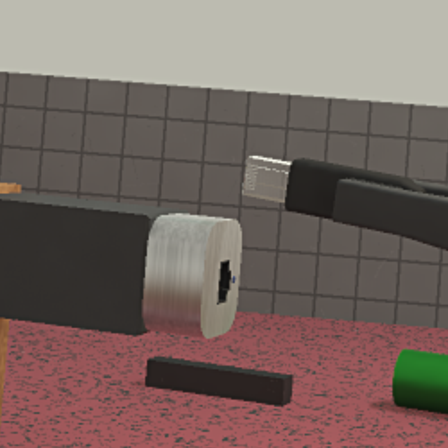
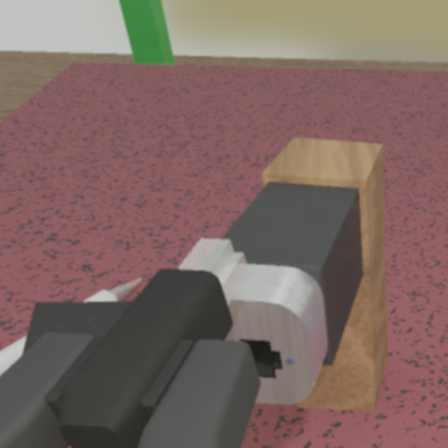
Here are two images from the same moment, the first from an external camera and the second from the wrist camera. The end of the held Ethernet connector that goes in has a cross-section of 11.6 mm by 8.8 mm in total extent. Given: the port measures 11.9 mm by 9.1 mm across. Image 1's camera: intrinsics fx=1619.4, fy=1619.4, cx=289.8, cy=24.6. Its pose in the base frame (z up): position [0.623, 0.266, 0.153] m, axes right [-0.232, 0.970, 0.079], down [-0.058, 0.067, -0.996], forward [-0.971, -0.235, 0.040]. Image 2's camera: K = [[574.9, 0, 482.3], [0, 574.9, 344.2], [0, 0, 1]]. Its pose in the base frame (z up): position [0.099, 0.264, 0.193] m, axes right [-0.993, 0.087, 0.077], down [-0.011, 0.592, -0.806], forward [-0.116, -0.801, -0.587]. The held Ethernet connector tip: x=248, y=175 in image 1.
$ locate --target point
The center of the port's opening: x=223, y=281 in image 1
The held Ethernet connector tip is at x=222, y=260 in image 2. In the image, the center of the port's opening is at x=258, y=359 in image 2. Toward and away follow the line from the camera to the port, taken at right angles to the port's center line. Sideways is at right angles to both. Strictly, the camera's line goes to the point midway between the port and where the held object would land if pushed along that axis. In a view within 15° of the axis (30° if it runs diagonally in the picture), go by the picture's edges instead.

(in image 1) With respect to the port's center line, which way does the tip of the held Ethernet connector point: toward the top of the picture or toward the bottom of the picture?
Up
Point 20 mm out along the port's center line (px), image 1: x=285, y=289
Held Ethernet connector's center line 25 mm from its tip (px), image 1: x=324, y=189
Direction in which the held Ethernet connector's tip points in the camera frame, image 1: [-0.93, -0.15, 0.34]
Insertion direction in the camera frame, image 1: [-0.95, -0.06, 0.32]
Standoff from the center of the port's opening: 5.7 mm
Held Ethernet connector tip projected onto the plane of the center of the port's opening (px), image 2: x=231, y=249
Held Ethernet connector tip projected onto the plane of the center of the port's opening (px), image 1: x=230, y=173
